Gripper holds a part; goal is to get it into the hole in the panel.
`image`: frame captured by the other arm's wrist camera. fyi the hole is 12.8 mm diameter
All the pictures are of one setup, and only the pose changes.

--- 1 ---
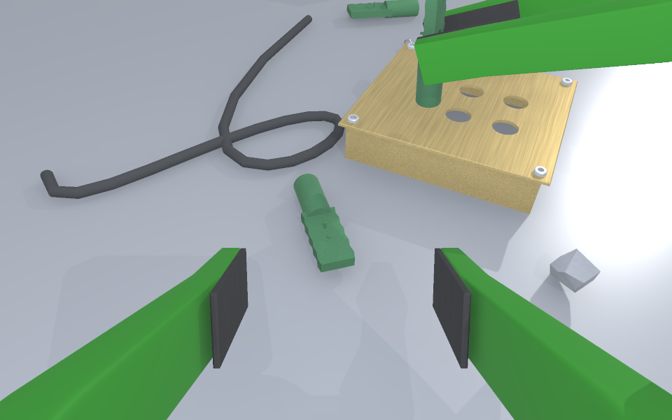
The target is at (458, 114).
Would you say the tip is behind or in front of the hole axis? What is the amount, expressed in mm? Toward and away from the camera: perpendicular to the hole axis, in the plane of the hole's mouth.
10.6 mm in front

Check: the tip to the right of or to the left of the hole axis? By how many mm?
15.5 mm left

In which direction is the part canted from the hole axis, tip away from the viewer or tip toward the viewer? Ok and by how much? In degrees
1° away
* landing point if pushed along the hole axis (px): (424, 121)

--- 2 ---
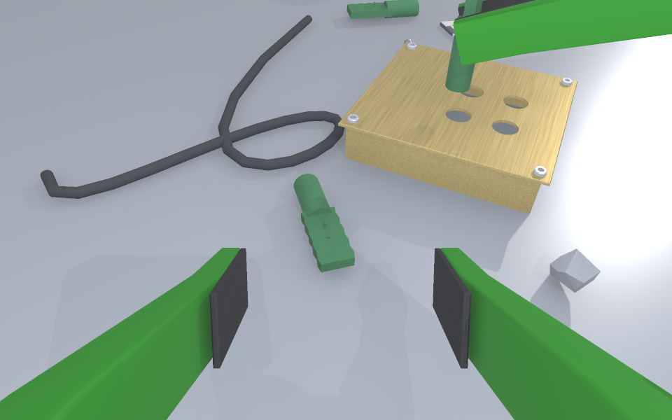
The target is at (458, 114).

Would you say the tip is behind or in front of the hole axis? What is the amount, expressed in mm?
2.5 mm behind

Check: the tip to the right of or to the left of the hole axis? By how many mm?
3.3 mm left

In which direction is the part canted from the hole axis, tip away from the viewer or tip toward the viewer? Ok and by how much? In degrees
5° toward
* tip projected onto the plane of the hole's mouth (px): (452, 111)

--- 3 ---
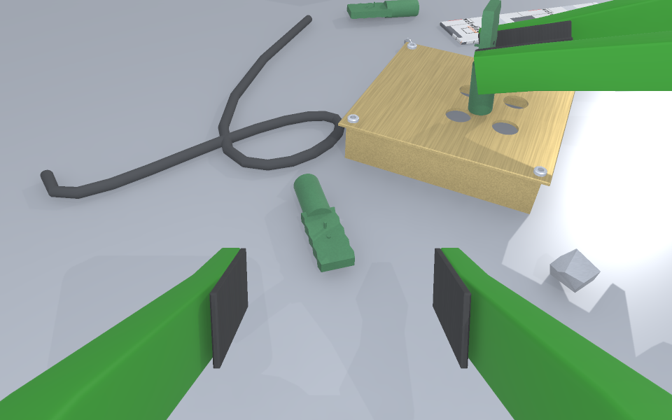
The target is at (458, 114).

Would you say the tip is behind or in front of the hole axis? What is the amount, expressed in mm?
5.9 mm behind

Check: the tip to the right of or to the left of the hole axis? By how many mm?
9.7 mm right

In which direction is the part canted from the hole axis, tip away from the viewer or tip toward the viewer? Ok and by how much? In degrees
1° toward
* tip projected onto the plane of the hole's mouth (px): (479, 112)

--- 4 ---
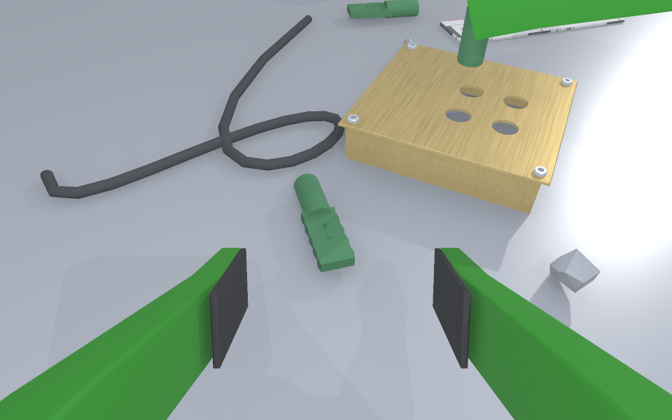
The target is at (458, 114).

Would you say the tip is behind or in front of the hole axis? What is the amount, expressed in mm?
0.0 mm

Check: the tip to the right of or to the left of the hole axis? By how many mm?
0.0 mm

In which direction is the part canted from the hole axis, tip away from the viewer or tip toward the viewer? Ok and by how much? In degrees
0°
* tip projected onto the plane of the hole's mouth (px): (458, 114)

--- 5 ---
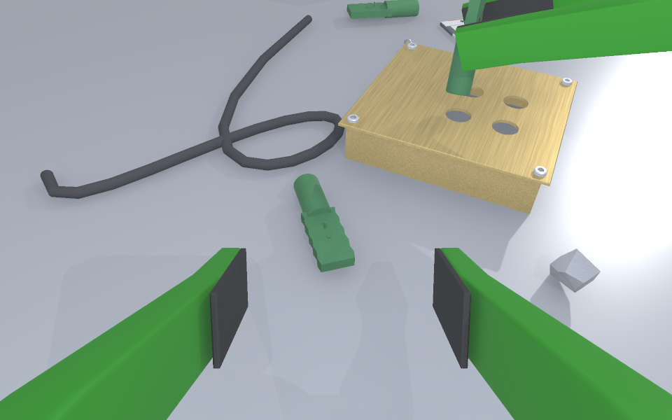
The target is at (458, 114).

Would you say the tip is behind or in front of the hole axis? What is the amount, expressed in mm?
3.8 mm behind

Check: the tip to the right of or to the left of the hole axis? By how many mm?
2.5 mm left

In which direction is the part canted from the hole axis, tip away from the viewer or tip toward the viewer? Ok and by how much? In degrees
21° toward
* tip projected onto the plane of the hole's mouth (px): (454, 110)

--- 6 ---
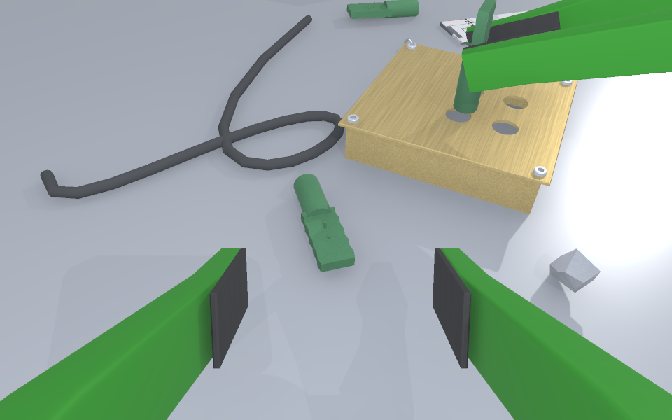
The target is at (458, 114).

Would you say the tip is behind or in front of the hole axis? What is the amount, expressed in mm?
3.9 mm behind

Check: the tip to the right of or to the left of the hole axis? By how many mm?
2.4 mm right

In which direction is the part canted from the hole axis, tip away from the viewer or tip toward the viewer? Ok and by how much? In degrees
1° away
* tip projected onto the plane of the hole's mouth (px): (464, 111)

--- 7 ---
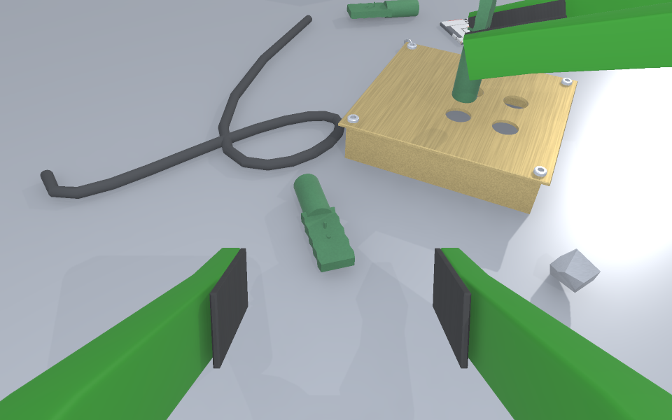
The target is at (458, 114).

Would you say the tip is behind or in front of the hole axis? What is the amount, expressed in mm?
1.5 mm in front

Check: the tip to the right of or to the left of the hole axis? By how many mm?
0.8 mm right

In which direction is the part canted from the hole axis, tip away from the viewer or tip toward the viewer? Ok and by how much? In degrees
0°
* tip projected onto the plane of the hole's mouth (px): (459, 116)

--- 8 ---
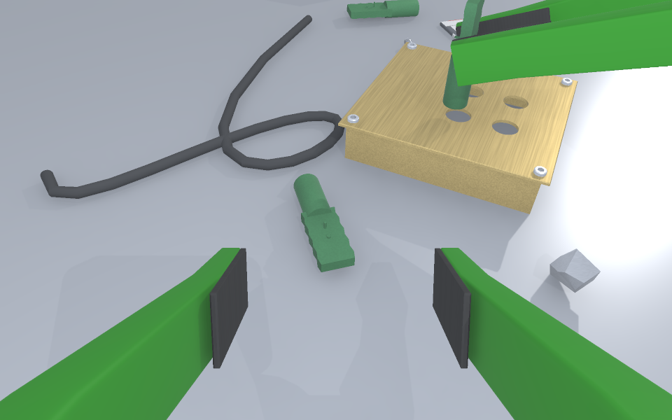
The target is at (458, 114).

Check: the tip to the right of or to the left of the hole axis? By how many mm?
2.9 mm left

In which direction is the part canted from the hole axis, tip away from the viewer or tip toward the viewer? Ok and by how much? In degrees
0°
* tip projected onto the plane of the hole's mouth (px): (452, 114)
